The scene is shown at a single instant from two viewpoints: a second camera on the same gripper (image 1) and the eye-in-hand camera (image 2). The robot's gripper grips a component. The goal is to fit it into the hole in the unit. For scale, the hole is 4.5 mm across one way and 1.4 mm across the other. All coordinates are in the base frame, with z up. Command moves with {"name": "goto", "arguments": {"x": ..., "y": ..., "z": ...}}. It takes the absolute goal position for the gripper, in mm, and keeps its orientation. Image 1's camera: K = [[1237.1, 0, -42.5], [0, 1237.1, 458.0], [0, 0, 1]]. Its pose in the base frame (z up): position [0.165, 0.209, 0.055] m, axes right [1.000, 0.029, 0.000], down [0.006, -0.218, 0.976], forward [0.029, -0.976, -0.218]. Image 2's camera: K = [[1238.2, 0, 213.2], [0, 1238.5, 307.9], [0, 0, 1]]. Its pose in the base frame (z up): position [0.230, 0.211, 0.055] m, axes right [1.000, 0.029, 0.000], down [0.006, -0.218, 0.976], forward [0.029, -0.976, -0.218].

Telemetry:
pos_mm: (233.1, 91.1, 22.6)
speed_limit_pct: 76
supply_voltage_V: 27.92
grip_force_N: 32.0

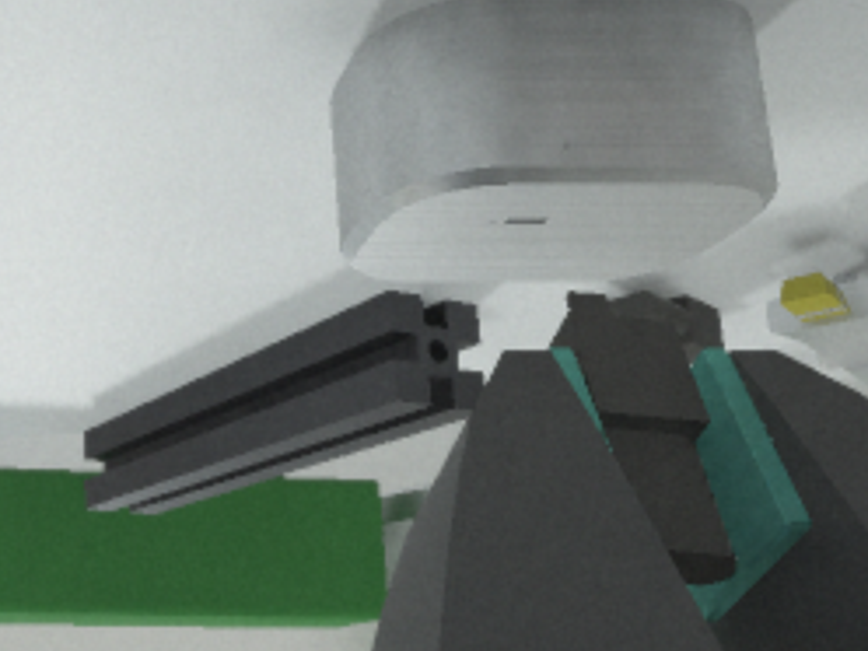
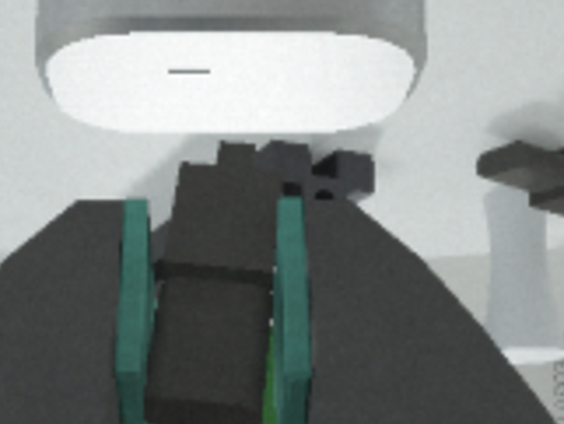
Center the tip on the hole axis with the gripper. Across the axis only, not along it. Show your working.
Now at (233.1, 91.1, 22.6)
Move by (-5.2, -0.6, 0.0)
x: 233.1 - 5.2 = 227.9
y: 91.1 - 0.6 = 90.5
z: 22.6 + 0.0 = 22.6
Final answer: {"name": "goto", "arguments": {"x": 227.9, "y": 90.5, "z": 22.6}}
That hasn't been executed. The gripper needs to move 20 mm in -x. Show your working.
Now at (233.1, 91.1, 22.6)
Move by (-20.0, 0.0, 0.0)
x: 233.1 - 20.0 = 213.1
y: 91.1 + 0.0 = 91.1
z: 22.6 + 0.0 = 22.6
Final answer: {"name": "goto", "arguments": {"x": 213.1, "y": 91.1, "z": 22.6}}
